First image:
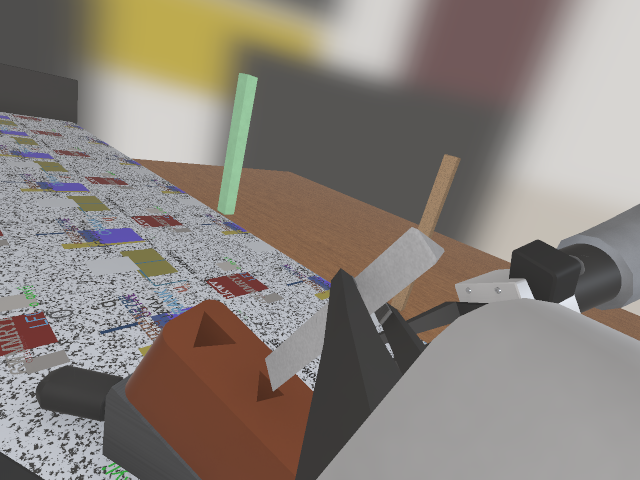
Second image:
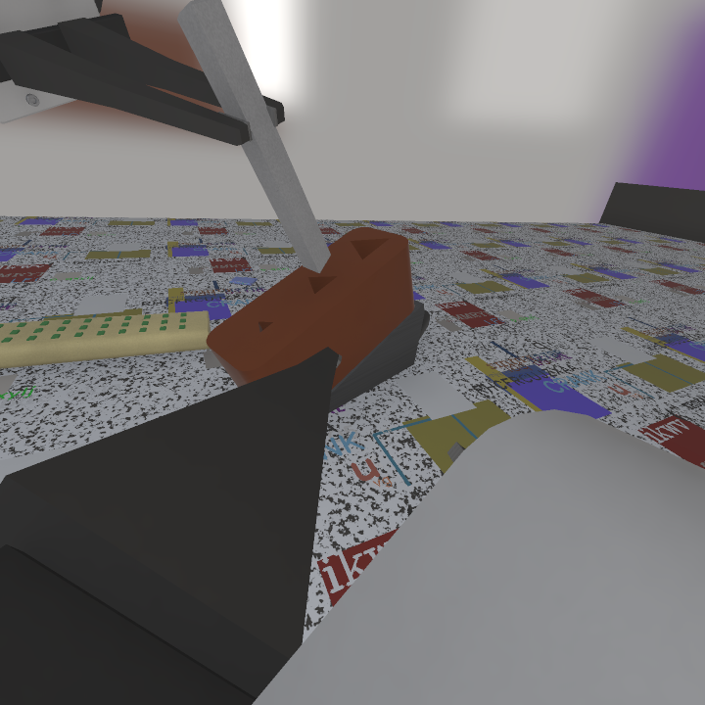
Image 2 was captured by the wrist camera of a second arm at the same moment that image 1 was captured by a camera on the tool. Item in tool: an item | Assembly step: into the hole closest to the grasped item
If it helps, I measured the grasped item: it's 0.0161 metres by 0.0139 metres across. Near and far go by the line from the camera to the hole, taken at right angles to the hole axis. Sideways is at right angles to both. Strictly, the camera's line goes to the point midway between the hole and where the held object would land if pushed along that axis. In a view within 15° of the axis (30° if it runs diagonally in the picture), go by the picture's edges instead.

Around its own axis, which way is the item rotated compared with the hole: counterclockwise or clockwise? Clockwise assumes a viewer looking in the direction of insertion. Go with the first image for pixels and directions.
counterclockwise

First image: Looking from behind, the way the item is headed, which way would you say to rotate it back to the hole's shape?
Clockwise.

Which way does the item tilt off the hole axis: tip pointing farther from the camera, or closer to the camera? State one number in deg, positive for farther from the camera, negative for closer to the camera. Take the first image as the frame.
6

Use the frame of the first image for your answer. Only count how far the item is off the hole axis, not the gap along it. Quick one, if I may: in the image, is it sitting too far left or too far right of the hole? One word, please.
left

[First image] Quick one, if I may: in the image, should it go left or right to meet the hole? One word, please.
right
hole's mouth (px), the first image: [267, 388]
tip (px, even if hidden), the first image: [275, 374]
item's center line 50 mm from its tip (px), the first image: [339, 321]
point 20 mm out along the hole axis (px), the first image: [289, 365]
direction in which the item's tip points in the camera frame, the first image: [-0.59, 0.63, 0.50]
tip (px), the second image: [318, 266]
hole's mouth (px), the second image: [320, 282]
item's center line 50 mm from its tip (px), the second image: [271, 166]
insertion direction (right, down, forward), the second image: [0.20, 0.67, 0.71]
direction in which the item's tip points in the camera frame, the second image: [0.33, 0.67, 0.67]
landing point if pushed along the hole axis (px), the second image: [323, 281]
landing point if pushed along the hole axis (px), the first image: [265, 385]
